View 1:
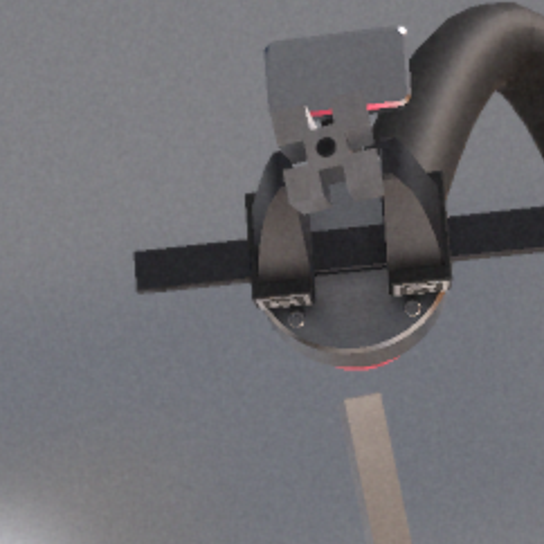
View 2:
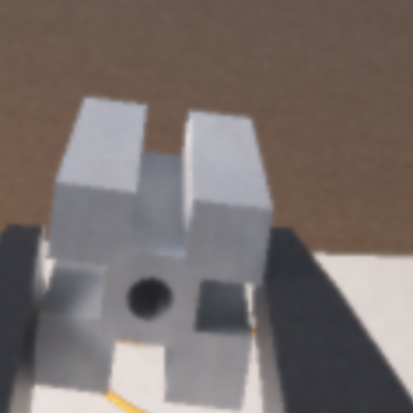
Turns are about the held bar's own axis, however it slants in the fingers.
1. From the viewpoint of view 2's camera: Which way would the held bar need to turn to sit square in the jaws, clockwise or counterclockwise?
counterclockwise
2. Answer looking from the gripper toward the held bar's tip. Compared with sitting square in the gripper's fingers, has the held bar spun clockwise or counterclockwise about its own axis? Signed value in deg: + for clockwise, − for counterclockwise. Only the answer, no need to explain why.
6.8
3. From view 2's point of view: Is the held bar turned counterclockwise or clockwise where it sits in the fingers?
clockwise
